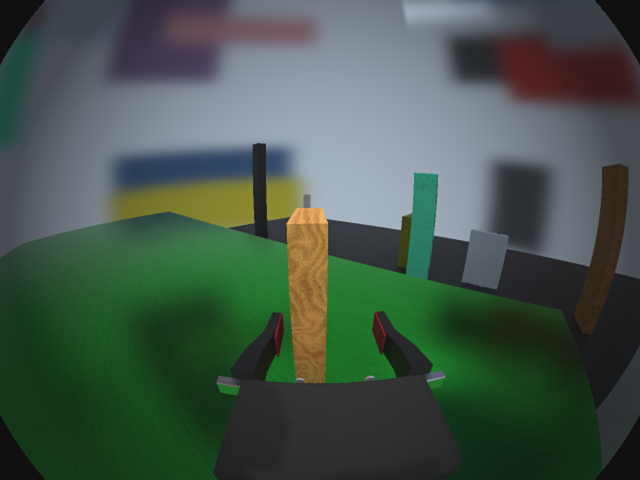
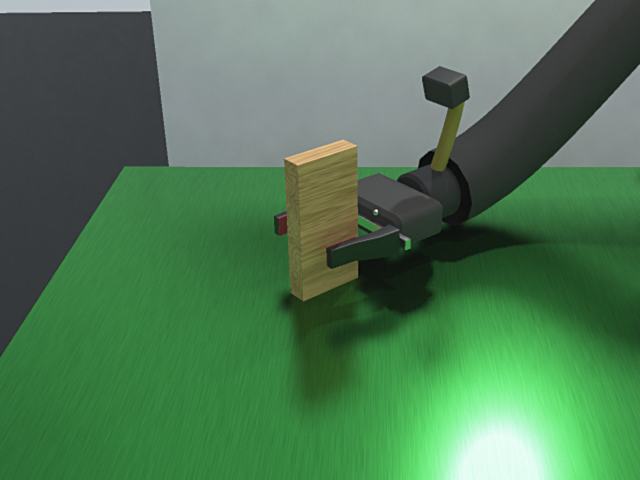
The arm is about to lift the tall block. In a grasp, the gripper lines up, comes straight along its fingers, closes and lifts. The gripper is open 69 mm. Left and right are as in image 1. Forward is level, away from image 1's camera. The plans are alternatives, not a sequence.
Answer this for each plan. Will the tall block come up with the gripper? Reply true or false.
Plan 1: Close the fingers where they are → true
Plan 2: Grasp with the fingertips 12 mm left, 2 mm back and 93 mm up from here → false
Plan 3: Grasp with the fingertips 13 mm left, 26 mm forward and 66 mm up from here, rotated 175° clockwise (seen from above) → false
